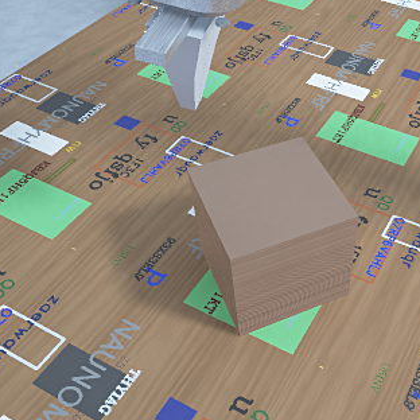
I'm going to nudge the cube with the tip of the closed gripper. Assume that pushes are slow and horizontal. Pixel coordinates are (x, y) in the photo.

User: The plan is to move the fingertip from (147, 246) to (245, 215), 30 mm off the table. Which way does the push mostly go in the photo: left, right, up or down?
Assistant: right

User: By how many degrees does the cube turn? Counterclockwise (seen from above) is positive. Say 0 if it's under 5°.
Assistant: -39
